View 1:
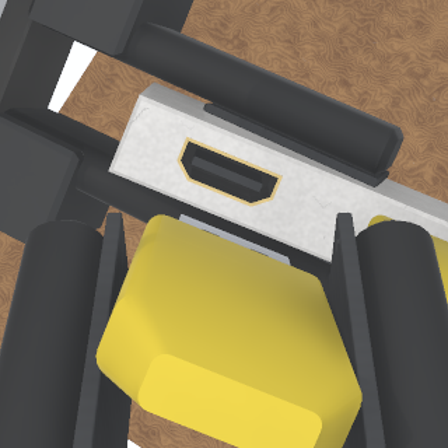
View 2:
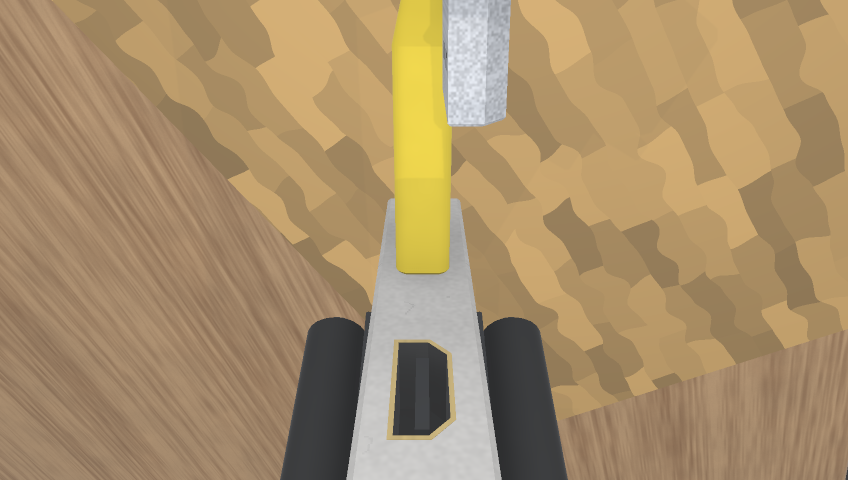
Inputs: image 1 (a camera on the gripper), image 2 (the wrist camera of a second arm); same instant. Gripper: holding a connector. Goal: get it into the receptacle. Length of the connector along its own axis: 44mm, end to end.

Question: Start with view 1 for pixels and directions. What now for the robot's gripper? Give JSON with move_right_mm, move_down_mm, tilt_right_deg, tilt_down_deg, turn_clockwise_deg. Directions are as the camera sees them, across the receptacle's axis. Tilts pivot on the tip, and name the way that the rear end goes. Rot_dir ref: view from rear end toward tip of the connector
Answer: {"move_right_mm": -0.2, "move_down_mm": -4.6, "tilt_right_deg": 0, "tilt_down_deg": 0, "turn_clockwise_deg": 0}
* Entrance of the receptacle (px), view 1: (227, 175)
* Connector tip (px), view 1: (227, 252)
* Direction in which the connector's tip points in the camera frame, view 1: [-0.01, -0.10, 1.00]
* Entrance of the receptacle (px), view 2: (422, 384)
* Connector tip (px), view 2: (471, 106)
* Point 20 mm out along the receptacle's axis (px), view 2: (422, 191)
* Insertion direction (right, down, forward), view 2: [0.00, 0.91, 0.41]
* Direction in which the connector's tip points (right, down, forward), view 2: [0.01, 0.91, 0.41]
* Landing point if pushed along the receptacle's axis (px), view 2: (463, 372)
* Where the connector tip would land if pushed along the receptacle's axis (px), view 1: (228, 204)
